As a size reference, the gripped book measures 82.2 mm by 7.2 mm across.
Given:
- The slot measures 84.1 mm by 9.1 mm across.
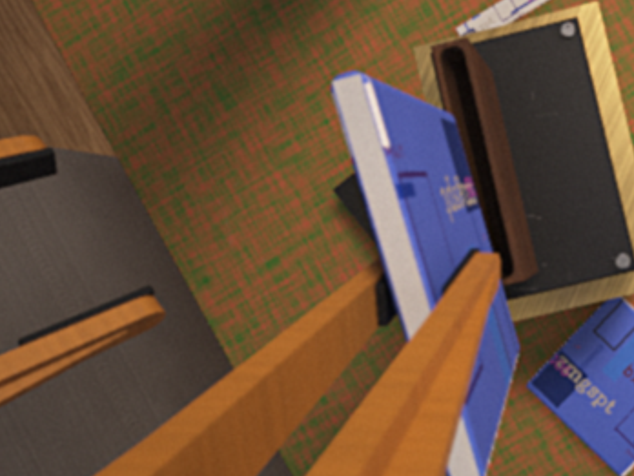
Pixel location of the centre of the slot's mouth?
(476, 162)
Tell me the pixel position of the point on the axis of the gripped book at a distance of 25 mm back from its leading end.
(463, 247)
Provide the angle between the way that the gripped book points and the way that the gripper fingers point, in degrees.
12
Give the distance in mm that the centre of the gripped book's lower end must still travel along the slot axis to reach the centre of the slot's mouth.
Hard to tell when looking along the axis: roughly 12 to 34 mm. A look from the side would settle it.
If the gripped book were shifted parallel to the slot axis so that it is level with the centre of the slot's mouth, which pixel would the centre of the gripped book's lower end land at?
(485, 236)
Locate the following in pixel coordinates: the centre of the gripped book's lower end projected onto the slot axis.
(467, 157)
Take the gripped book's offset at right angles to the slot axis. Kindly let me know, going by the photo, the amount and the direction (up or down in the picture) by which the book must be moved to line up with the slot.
Up, 26 mm
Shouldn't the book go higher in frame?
Yes
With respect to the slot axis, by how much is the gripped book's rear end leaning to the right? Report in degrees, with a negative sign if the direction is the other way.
3
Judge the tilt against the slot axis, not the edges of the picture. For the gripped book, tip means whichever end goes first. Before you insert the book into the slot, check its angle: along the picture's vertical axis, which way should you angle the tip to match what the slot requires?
Down
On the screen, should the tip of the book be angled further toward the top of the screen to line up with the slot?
No
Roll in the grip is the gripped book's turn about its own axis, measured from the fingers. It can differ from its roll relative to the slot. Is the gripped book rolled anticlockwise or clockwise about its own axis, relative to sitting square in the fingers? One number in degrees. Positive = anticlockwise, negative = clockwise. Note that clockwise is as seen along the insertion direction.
17
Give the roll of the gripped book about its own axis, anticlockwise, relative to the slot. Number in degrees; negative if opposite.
2
